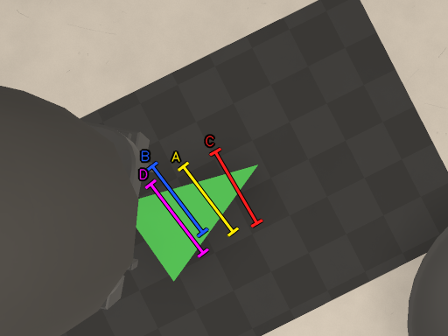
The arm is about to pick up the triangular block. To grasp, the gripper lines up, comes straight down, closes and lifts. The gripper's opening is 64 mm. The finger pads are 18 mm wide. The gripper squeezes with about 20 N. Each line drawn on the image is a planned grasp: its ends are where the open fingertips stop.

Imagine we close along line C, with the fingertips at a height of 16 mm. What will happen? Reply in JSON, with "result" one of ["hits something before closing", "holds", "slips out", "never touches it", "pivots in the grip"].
{"result": "holds"}
